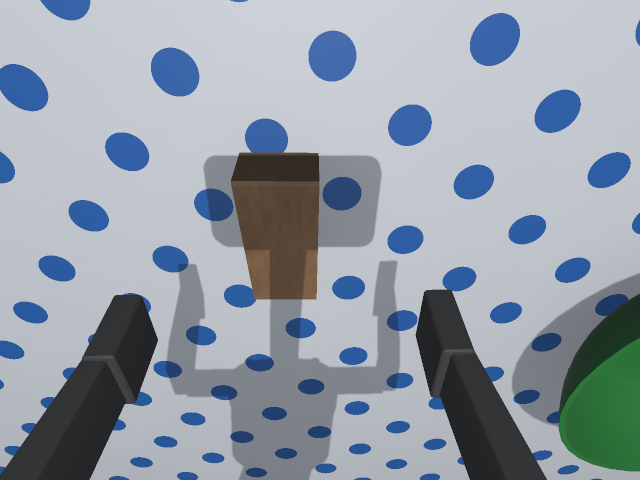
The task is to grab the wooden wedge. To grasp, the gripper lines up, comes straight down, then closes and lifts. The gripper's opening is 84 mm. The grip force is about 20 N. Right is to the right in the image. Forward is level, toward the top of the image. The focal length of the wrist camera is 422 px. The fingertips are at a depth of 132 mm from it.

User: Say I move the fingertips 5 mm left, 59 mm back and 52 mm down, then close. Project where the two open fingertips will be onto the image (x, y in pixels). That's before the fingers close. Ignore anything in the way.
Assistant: (202, 320) and (371, 317)

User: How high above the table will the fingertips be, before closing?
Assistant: 12 mm

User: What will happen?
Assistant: A finger catches its edge, and pushes it aside.
